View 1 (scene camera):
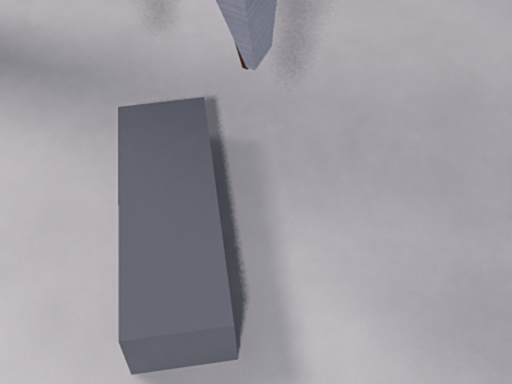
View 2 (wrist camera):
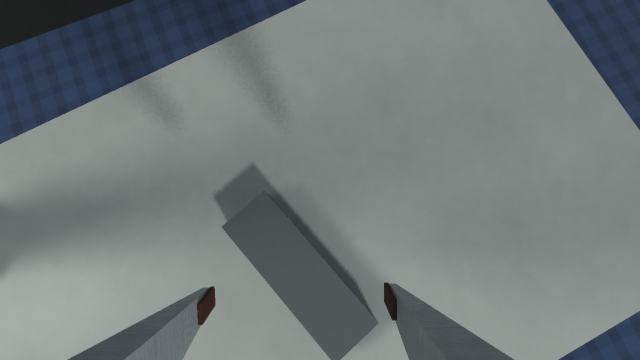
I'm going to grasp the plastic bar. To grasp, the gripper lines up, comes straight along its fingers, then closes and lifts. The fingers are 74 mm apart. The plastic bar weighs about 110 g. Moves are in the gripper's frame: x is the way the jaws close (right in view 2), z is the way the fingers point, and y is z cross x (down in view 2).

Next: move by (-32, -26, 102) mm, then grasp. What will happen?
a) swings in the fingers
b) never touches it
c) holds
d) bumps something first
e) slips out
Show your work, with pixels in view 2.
Open fingertips: (211, 202) and (312, 200)
Their height above the table: 21 mm
Way in: clear.
The fingers overlap it by 5 mm from their tips.
They meet a corner or a slope.
That's too steep for friction to hold.
Answer: e
